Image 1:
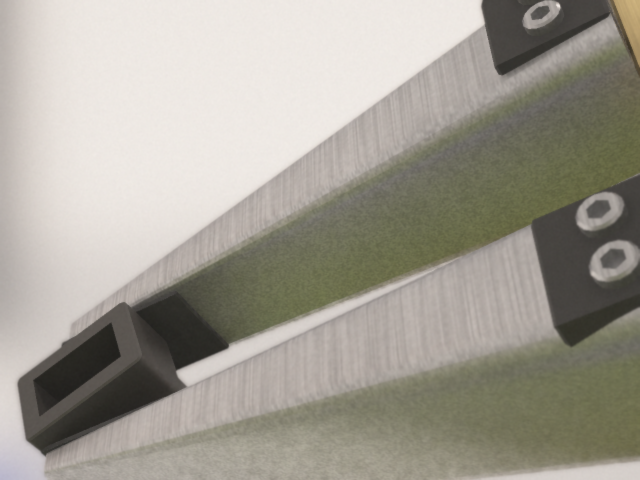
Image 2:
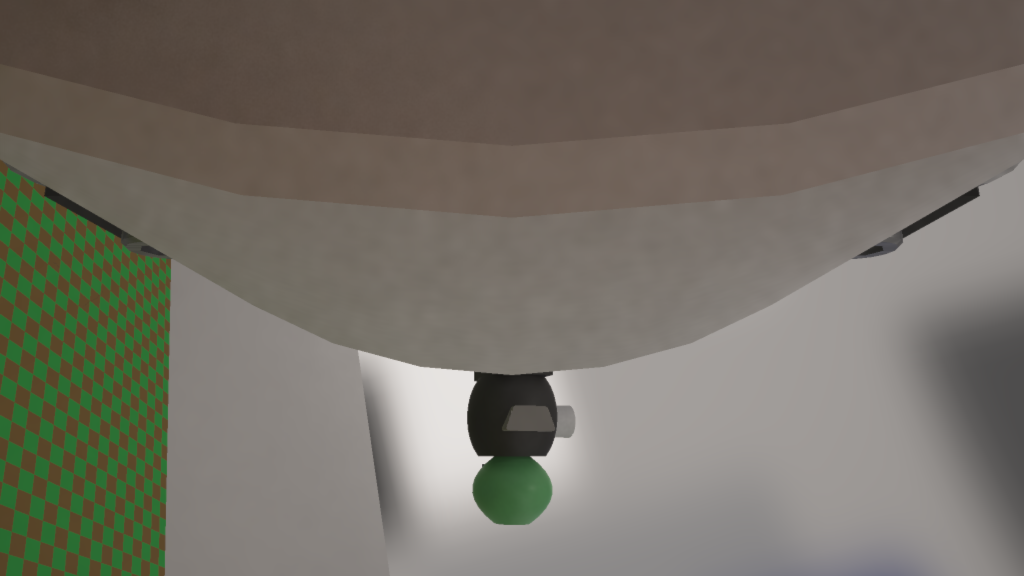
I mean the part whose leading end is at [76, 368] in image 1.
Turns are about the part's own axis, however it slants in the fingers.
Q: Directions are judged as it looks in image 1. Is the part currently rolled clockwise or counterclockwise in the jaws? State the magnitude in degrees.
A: counterclockwise, 19.5 deg
